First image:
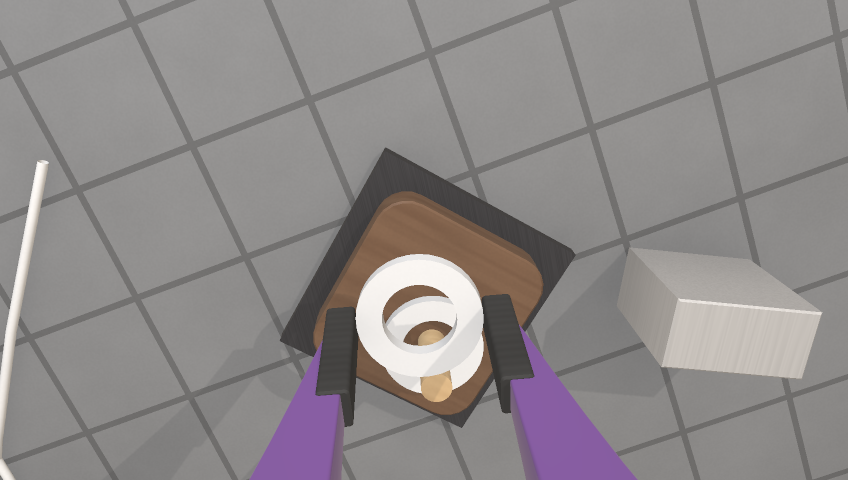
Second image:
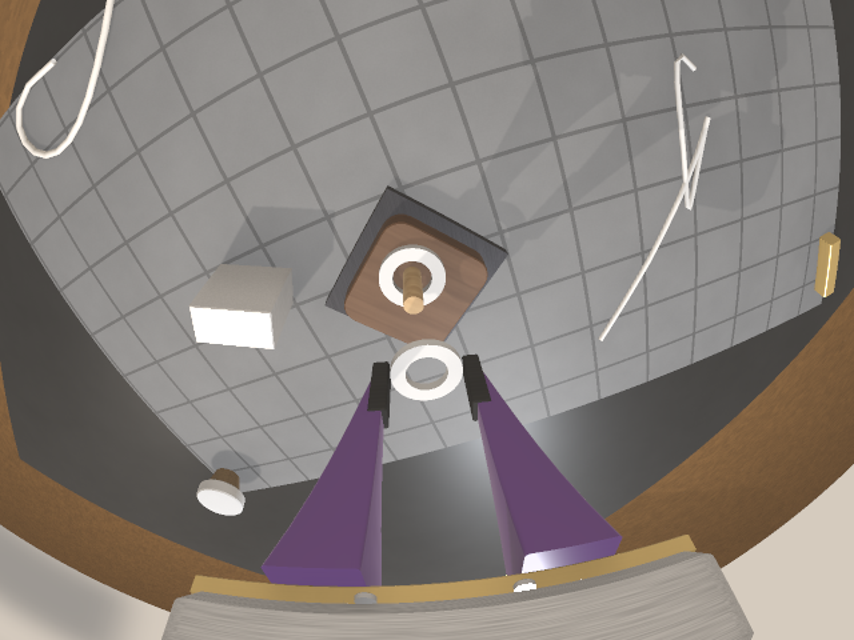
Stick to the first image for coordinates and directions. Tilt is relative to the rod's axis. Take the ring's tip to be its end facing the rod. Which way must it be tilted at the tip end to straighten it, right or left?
left
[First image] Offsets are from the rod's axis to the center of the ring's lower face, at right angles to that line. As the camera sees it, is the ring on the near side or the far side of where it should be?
the near side
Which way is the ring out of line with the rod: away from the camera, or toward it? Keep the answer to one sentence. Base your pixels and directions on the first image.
It is out of line toward the camera.
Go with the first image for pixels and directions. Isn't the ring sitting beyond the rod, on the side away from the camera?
No
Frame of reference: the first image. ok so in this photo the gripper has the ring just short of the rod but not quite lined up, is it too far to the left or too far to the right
too far to the left
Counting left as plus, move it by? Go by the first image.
-2.5 mm
